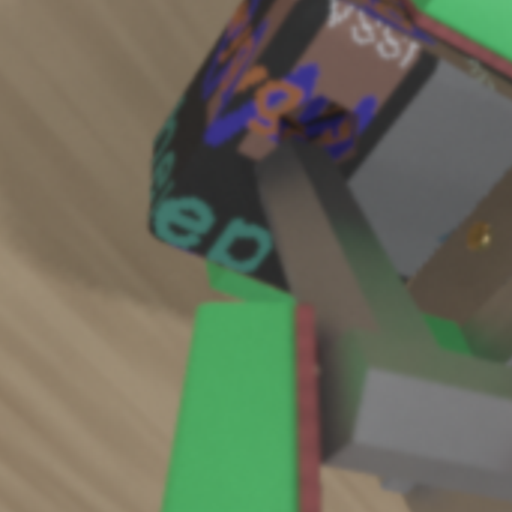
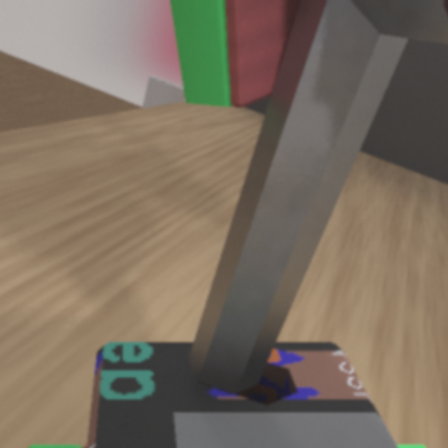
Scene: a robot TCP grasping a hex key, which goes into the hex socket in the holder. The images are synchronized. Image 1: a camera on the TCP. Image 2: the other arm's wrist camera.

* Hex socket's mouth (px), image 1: (317, 135)
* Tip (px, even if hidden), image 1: (293, 174)
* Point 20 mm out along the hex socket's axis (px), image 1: (348, 274)
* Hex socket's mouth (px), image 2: (259, 380)
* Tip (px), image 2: (221, 374)
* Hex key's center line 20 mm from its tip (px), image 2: (289, 191)
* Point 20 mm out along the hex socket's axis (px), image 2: (295, 197)
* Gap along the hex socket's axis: 0.8 mm
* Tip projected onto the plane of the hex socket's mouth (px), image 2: (220, 380)
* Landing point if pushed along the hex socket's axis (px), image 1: (292, 169)

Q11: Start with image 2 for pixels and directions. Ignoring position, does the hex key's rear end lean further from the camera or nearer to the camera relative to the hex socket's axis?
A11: Further

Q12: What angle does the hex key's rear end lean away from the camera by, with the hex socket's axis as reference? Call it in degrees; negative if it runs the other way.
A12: 4.6

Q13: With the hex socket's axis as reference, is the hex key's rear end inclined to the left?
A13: No

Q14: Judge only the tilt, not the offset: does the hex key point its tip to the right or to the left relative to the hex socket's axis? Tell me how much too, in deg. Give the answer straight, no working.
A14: Left, 10.5°

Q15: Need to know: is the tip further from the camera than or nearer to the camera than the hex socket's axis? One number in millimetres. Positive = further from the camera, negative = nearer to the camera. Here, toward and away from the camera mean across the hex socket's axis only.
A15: -1.2

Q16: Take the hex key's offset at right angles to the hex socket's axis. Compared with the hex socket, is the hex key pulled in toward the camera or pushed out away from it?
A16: Pulled in

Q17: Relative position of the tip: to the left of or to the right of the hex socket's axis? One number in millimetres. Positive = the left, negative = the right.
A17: 4.2

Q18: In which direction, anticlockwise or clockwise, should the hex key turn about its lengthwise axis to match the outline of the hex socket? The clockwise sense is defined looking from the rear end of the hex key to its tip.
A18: Clockwise
